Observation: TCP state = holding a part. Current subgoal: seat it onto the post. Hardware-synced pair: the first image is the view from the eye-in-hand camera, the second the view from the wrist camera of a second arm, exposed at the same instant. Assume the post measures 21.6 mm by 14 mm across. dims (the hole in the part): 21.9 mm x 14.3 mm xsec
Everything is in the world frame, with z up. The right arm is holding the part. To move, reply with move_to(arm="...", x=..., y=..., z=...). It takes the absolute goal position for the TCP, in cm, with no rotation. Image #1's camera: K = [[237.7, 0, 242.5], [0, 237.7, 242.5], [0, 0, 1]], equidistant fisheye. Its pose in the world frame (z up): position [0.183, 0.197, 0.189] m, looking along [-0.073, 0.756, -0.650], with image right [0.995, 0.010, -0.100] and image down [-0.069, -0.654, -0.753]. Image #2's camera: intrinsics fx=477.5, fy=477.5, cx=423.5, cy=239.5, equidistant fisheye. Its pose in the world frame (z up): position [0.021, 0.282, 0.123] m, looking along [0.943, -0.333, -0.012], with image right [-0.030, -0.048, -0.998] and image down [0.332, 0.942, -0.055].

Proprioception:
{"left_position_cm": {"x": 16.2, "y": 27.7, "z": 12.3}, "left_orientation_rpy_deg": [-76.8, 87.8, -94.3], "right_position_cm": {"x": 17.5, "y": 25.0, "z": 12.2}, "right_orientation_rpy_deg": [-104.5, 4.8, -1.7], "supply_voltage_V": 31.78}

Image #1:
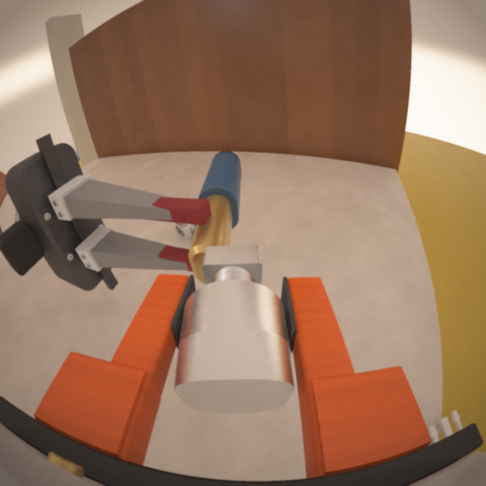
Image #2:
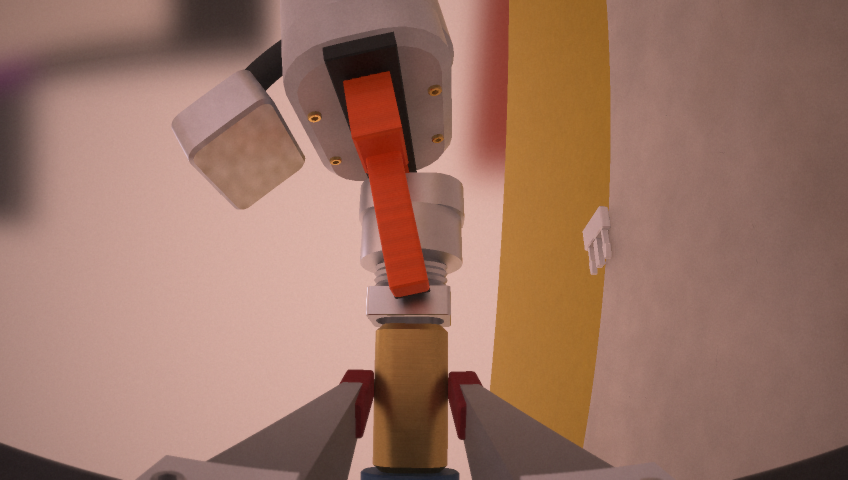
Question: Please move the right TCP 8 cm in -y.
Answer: move_to(arm="right", x=17.5, y=17.0, z=12.2)
